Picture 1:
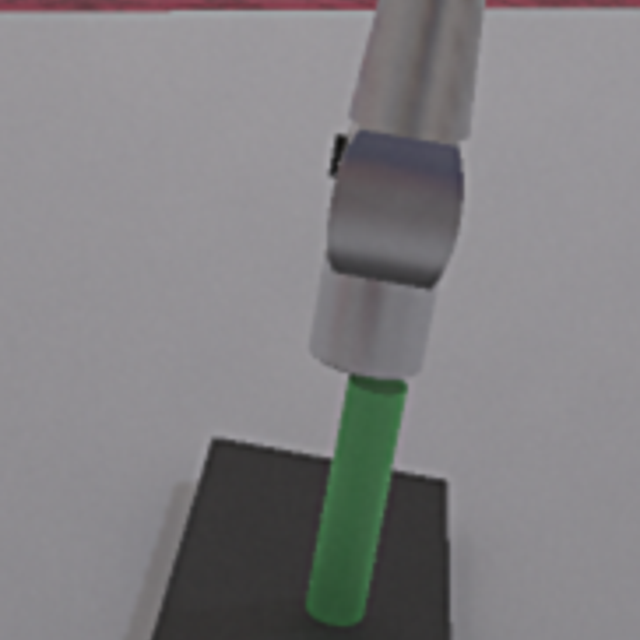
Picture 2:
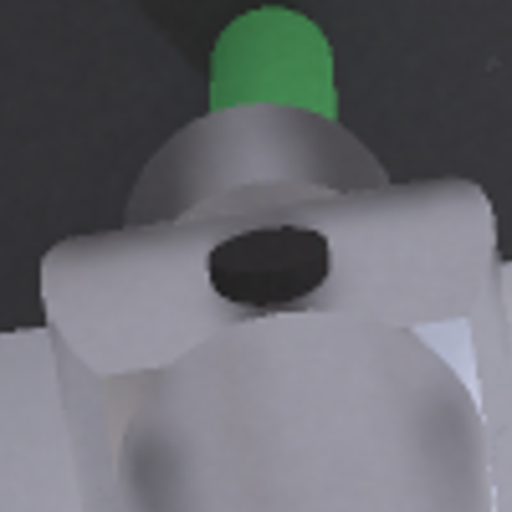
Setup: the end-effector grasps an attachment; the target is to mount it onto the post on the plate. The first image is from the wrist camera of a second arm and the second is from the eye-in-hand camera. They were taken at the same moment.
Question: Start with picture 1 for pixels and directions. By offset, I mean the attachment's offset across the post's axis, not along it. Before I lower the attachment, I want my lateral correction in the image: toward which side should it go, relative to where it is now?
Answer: The right.
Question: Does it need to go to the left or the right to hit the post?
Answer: right
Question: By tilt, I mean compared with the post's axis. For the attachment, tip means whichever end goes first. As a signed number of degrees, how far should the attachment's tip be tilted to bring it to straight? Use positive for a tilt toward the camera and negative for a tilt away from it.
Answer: -3°
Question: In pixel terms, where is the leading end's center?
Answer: [364, 358]
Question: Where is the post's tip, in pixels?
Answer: [378, 381]
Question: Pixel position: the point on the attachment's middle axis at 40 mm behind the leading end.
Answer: [420, 60]
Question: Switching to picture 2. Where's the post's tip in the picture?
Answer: [274, 251]
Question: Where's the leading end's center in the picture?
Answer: [261, 233]
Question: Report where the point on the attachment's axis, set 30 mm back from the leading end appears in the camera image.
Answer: [300, 457]
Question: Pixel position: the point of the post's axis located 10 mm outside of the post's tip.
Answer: [275, 318]
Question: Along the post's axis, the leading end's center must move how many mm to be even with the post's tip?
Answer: 3.1 mm
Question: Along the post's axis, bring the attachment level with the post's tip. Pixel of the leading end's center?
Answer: [261, 214]
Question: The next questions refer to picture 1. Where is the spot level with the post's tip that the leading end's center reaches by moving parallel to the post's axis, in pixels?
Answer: [360, 379]
